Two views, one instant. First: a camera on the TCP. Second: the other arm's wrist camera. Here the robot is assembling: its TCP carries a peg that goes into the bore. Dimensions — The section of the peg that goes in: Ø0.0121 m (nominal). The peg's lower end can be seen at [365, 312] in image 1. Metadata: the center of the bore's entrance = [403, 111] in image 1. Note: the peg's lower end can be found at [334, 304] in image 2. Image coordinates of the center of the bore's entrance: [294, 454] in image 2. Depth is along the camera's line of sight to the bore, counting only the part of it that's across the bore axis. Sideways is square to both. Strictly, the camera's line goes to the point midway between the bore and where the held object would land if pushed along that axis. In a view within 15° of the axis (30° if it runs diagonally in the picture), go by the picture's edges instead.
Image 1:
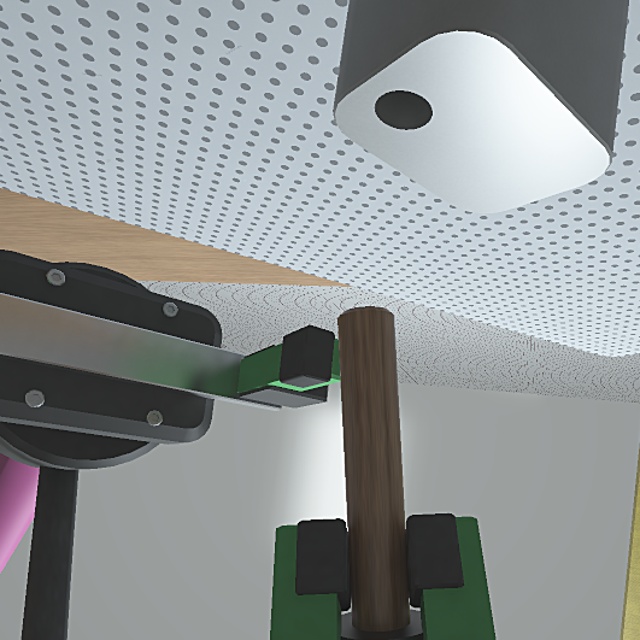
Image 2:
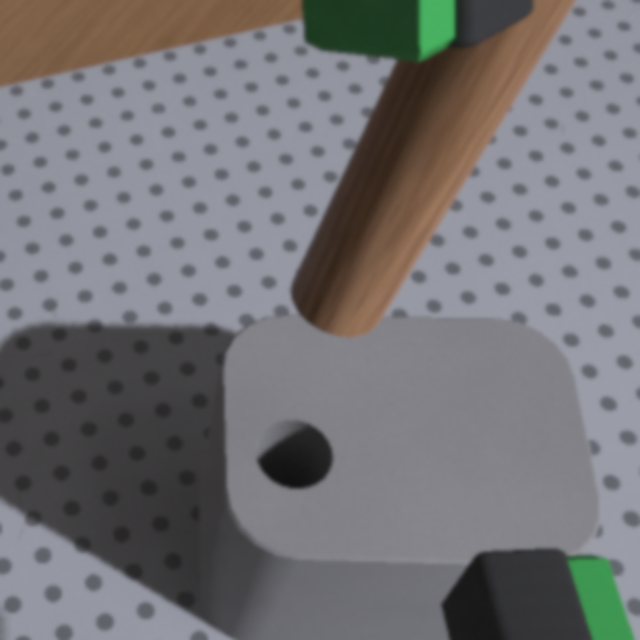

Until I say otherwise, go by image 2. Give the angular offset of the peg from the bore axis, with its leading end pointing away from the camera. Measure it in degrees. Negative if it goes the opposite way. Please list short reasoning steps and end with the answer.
If it were straight, the peg would be seen about 35° from end-on
It's seen about 44° from end-on
Its back end leans 44 - 35 = 9° away from the camera, so its leading end points toward the camera
=> -9
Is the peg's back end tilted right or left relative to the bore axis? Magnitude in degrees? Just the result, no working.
Right, 7°
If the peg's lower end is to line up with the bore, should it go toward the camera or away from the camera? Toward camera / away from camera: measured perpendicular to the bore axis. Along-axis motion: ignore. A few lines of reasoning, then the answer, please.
Image 2: leading end at [334, 304], bore at [294, 454]
Image 1: leading end at [365, 312], bore at [403, 111]
Let g be the gap along the axis, d the offset away from image 2's camera, and s the offset to the right in image 2
s ≈ -1.7 mm
In image 2 it looks 19.7 mm out along the axis: 0.45 g + 0.89 d + 0.01 s = 19.7
In image 1 it looks 37.4 mm out along the axis: 0.82 g - 0.29 d + 0.49 s = 37.4
Solving: g = 46.2 mm, d = -1.2 mm
=> Away
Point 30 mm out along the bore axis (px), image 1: [385, 242]
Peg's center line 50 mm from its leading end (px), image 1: [377, 550]
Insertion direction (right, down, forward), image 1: [0.14, -0.99, 0.07]
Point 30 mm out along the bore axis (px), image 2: [327, 363]
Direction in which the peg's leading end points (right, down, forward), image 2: [-0.13, 0.54, 0.83]
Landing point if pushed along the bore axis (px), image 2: [281, 457]
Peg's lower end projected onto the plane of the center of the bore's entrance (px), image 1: [394, 107]
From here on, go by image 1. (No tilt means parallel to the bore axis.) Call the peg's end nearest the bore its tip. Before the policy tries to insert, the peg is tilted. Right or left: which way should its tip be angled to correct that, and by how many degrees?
Right, 11 degrees
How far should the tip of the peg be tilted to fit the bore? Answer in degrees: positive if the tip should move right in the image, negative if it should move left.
+11°
